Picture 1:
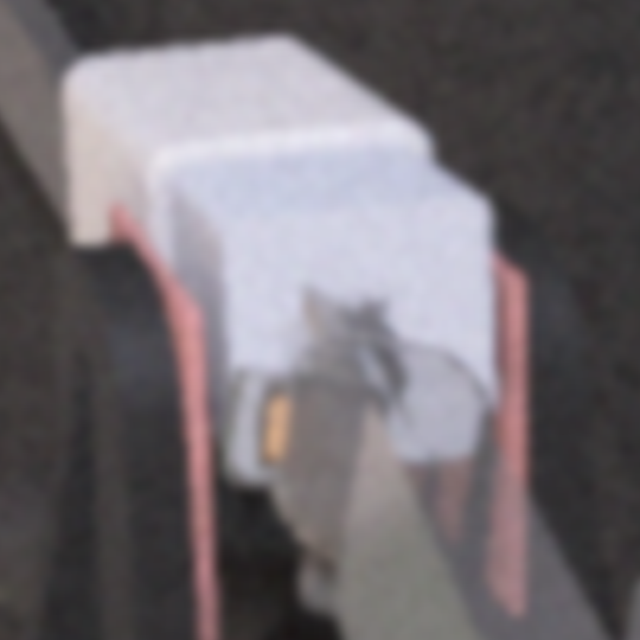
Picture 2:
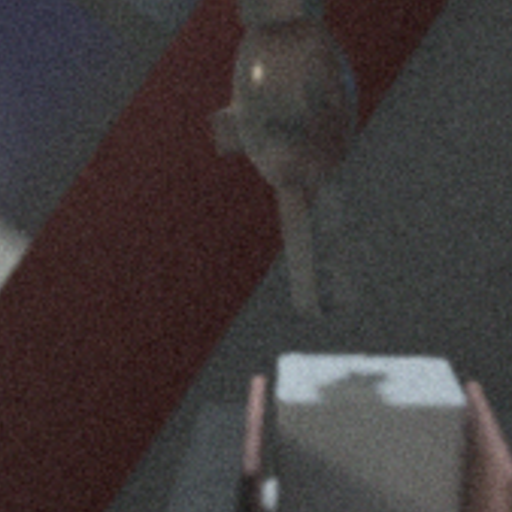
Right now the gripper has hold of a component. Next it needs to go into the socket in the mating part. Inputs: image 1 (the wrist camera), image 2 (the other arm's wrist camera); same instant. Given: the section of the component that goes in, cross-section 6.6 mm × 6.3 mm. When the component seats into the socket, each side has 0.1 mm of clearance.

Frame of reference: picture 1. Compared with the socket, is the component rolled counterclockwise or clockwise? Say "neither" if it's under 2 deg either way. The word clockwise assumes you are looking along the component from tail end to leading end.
clockwise
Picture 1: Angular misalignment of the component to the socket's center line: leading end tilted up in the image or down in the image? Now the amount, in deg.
up, 1 deg
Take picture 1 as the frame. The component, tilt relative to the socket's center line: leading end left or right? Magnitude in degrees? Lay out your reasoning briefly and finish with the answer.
Leading end at (326, 322)
30 mm back along its center line: (405, 504)
If it were straight, that would be at (496, 495)
The difference has a component of 87.6 px left
At about 17.64 px/mm, that's 87.6 / 17.64 = 5.0 mm
Its tail end leans asin(5.0 / 30) = 10° that way, so its leading end points right
So: right, 10 deg
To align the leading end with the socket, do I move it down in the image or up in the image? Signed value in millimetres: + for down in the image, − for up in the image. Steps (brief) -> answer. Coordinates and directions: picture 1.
Leading end at (326, 322), socket at (361, 338)
Gap along the axis ≈ 6.6 mm
Pushed straight in, it lands at (296, 292)
Its miss has a component of 47.1 px up in the image
Scale that way ≈ 13.66 px/mm
Offset = 47.1 / 13.66 = 3.4 mm
So: 3.4
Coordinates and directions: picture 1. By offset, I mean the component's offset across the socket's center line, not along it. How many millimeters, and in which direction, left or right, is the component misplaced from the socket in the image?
4.8 mm, left
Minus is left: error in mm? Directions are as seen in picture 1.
-4.8 mm
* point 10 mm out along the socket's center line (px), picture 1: (410, 387)
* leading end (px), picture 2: (326, 308)
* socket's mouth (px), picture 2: (367, 378)
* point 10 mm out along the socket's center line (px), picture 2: (370, 284)
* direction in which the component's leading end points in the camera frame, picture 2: [0.15, 0.97, 0.19]
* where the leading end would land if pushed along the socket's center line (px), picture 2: (324, 368)
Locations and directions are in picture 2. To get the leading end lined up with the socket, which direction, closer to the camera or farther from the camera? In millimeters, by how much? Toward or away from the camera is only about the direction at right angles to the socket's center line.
closer, 3.7 mm
